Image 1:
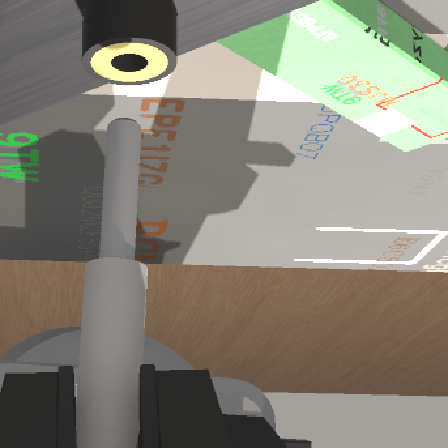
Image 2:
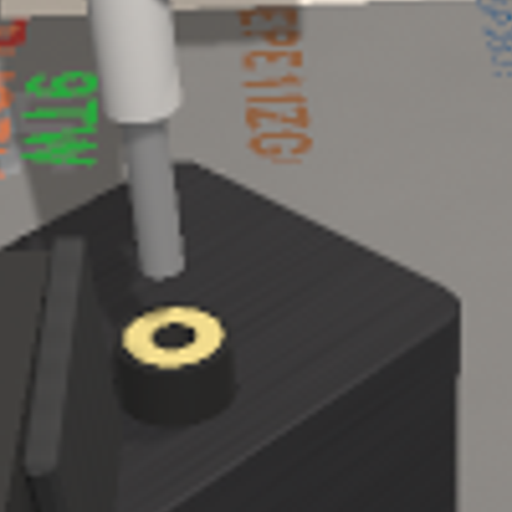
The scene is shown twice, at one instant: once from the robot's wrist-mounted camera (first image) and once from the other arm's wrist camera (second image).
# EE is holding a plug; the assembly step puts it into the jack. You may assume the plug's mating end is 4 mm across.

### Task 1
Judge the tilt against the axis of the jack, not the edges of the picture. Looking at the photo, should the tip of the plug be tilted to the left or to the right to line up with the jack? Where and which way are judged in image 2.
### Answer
To the left.
